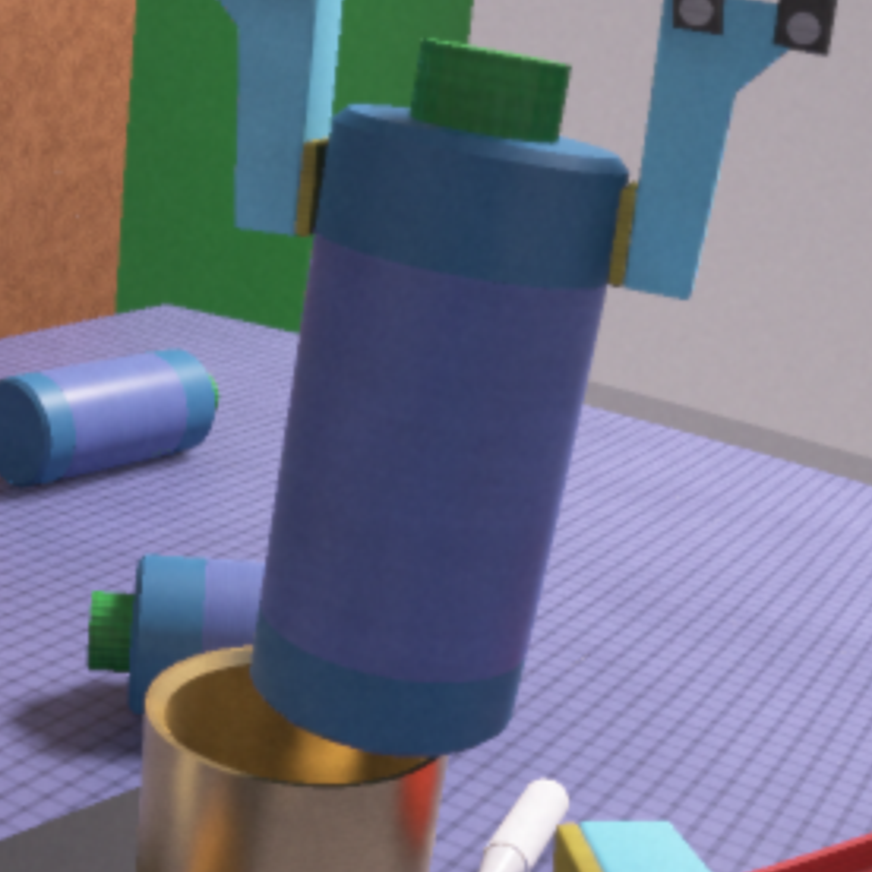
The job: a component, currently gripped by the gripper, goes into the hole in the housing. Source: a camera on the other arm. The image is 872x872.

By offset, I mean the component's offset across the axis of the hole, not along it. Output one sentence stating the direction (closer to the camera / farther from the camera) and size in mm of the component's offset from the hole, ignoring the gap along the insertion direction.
The component is 3 mm closer to the camera.
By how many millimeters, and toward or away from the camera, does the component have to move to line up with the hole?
3 mm away from the camera.
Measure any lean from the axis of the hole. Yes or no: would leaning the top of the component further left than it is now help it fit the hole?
yes
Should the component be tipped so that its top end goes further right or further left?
left
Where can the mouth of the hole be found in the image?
(299, 710)
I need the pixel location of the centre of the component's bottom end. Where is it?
(380, 696)
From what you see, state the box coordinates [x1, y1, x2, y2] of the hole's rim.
[164, 653, 432, 776]
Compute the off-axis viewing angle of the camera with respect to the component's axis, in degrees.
64 deg
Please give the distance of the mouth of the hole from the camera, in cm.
26.2 cm
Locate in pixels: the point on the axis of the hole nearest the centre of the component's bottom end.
(303, 678)
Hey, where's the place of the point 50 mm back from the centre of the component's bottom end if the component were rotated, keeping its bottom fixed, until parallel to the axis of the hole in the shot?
(417, 410)
